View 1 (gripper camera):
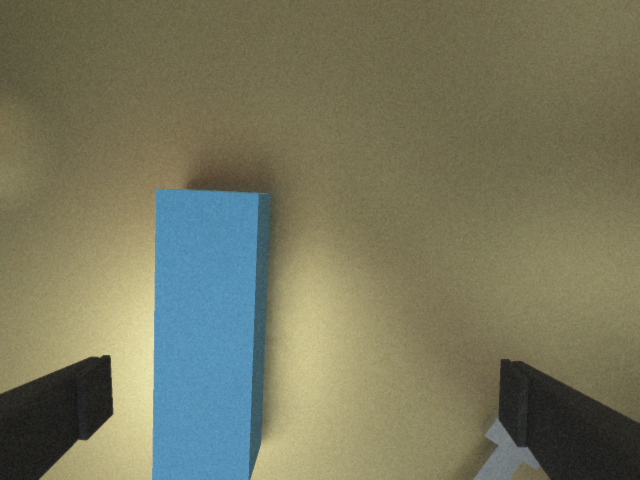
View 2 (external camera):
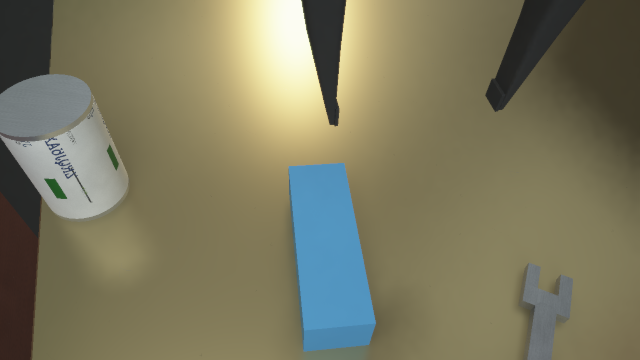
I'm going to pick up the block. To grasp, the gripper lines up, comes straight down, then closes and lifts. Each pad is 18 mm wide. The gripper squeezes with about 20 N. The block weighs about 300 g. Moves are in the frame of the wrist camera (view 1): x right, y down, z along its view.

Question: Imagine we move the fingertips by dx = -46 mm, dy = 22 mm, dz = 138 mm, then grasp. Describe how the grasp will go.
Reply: It's held firmly, and lifts cleanly.

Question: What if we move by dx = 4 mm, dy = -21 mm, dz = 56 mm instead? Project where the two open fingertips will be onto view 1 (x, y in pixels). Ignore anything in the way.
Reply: (182, 291) and (456, 292)

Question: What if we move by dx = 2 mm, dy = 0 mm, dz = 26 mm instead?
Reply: (149, 361) and (474, 365)

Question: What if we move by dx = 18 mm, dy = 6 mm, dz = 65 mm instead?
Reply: (220, 352) and (483, 355)

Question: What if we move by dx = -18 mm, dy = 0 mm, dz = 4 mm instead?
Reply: (58, 380) and (431, 384)

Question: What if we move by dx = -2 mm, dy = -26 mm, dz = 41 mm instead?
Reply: (155, 280) and (452, 281)

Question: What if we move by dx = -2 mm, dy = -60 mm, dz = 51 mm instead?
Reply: (162, 193) and (444, 192)

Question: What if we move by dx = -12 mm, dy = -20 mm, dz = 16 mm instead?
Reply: (96, 308) and (442, 310)
